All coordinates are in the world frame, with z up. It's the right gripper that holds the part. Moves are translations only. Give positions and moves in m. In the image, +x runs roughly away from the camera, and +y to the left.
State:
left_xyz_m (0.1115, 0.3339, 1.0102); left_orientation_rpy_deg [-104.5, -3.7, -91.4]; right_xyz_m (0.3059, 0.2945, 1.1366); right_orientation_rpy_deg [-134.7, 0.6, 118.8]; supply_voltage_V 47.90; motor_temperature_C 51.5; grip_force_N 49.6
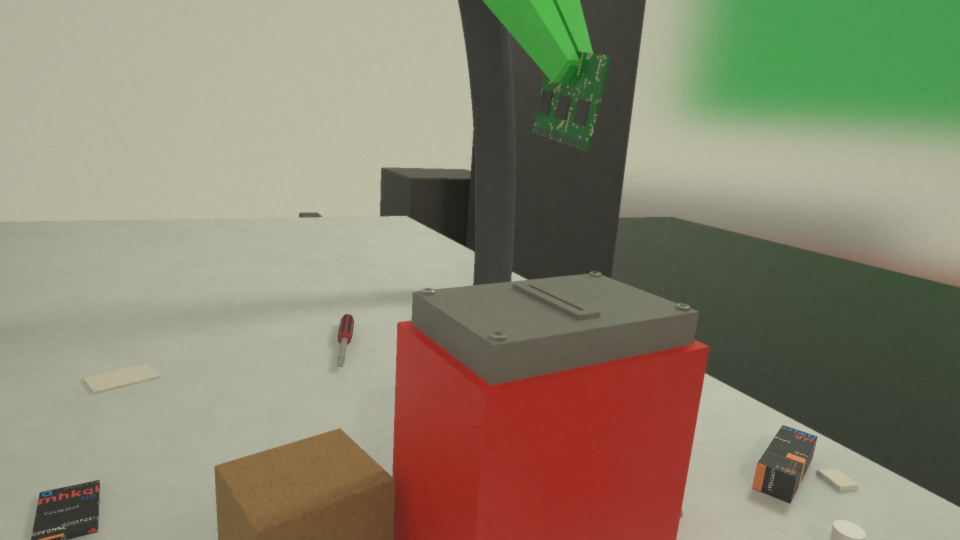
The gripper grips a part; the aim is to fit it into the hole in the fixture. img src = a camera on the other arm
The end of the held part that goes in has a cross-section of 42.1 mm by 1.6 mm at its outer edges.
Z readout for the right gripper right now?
1.1366
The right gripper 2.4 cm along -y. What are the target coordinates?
(0.3059, 0.2705, 1.1366)
